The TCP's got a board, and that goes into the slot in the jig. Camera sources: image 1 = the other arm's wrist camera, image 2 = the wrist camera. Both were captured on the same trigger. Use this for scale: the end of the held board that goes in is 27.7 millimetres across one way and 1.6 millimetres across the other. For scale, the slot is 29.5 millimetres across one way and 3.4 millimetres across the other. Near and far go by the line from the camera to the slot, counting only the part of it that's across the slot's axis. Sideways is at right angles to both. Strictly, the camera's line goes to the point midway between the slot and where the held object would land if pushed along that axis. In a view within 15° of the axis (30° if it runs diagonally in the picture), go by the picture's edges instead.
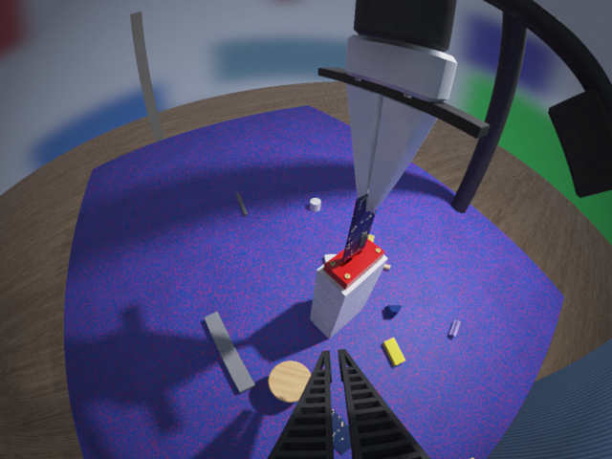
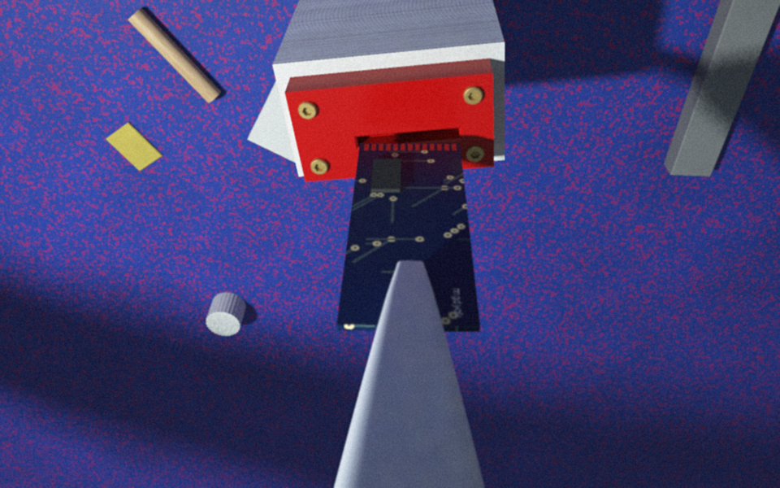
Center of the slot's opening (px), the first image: x=351, y=257
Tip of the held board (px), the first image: x=353, y=254
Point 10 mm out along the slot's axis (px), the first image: x=353, y=251
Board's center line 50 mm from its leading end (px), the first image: x=365, y=213
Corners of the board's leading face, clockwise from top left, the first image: x=341, y=260, x=363, y=247, x=364, y=248, x=342, y=262
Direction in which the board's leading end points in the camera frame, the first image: [-0.03, 0.68, 0.73]
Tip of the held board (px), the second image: x=409, y=145
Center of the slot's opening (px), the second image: x=408, y=138
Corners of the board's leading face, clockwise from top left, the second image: x=359, y=143, x=459, y=143, x=459, y=148, x=360, y=148
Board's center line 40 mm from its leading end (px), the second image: x=408, y=234
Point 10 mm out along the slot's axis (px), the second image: x=407, y=156
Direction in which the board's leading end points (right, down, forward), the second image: [0.03, -0.63, 0.78]
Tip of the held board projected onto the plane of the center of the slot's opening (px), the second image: x=409, y=133
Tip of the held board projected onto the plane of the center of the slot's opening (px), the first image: x=352, y=259
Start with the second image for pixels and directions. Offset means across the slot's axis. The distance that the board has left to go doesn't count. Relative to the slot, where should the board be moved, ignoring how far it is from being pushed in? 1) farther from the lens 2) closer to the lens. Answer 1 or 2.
1
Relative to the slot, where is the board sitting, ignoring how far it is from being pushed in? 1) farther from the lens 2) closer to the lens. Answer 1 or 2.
2
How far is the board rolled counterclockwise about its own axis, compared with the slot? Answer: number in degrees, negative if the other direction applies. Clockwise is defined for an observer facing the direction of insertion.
-5
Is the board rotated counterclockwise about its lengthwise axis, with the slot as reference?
No
